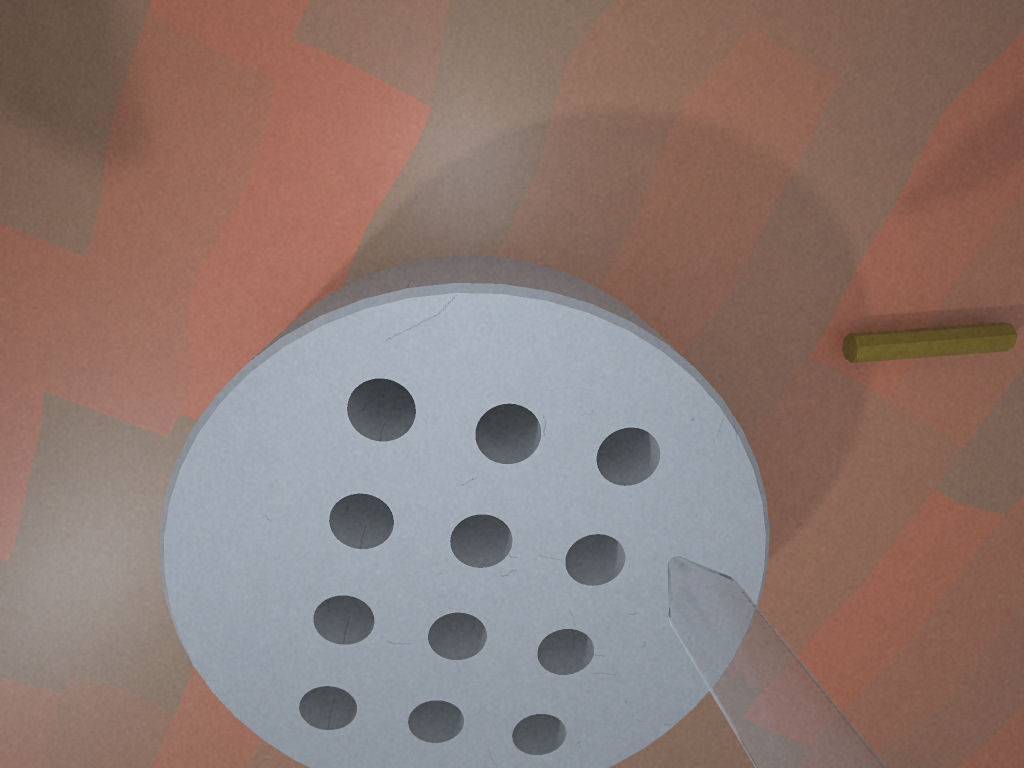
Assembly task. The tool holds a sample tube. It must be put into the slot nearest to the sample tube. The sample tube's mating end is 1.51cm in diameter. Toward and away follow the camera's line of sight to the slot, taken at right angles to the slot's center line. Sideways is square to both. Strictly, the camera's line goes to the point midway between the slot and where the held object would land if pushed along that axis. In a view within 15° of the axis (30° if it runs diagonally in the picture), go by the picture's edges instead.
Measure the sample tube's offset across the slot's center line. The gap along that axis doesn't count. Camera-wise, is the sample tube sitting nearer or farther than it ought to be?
farther

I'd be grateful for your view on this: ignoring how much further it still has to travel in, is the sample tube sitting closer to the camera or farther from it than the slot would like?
farther

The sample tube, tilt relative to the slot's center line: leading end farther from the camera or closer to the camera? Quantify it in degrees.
4° closer

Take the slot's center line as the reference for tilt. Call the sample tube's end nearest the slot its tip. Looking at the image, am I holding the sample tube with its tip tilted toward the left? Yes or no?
Yes
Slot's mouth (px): (628, 457)
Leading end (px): (676, 563)
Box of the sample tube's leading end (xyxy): [667, 555, 684, 571]
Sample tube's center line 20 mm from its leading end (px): (722, 630)
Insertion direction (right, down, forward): [-0.06, -0.33, 0.94]
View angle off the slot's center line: 29°
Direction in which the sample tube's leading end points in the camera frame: [-0.18, -0.34, 0.92]
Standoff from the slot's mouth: 31.5 mm
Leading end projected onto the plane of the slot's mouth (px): (638, 489)
